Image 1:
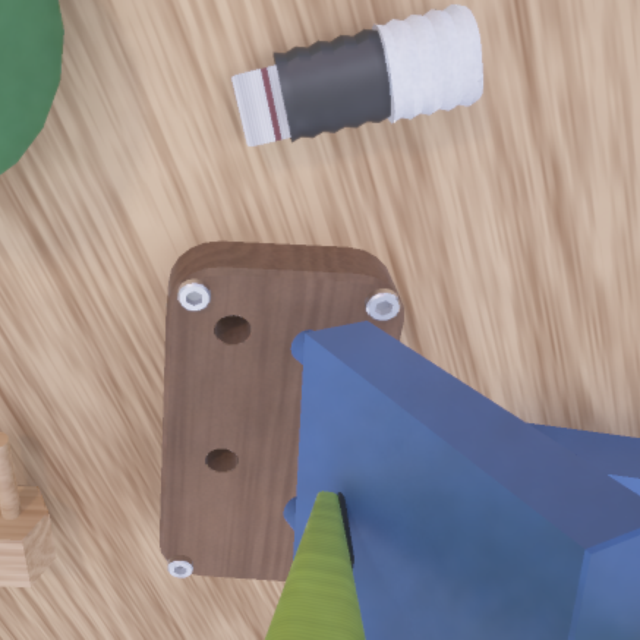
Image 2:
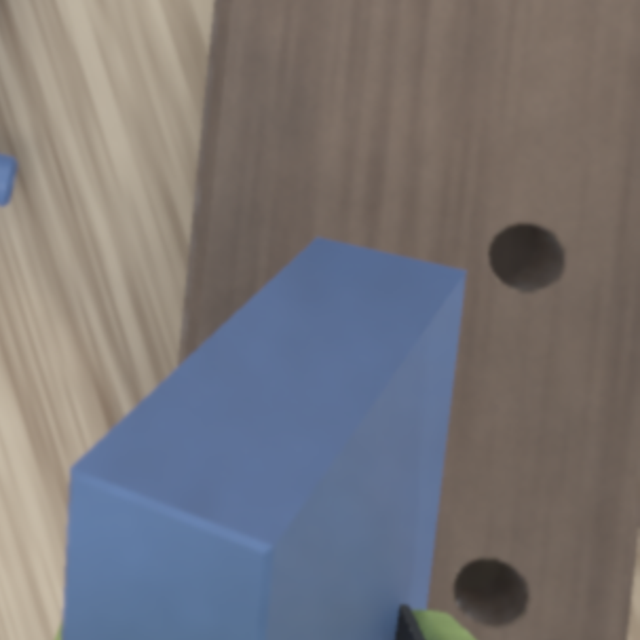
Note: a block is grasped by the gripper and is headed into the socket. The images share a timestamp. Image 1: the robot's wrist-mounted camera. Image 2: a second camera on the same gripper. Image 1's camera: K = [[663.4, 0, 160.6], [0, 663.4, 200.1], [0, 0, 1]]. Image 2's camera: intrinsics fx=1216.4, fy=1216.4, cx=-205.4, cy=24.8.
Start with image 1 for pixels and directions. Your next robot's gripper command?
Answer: Tilt the block's rear end 25.4° to the left and 8.1° further from the camera, pivoting on its leading end. Move the block 14.0 mm to the left and 1.1 mm further from the camera. Then slide it straight in.

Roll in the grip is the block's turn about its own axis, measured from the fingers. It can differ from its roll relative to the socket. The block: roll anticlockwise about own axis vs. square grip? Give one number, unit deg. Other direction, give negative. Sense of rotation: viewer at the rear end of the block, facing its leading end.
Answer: +4.4
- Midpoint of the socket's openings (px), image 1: (227, 399)
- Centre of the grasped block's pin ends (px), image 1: (299, 428)
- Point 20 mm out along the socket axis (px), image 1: (230, 476)
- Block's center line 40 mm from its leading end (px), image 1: (452, 584)
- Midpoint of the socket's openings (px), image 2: (508, 425)
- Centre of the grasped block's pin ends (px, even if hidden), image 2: (388, 466)
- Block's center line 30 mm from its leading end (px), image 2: (294, 620)
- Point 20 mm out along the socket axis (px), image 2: (576, 494)
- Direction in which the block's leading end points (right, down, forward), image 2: [0.63, -0.15, 0.76]
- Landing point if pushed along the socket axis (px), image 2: (368, 433)
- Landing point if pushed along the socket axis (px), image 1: (293, 391)

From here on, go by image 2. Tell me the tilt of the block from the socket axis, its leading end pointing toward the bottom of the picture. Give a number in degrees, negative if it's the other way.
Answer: -9.0

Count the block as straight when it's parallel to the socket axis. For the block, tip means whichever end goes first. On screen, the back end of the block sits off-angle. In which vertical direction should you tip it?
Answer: Up
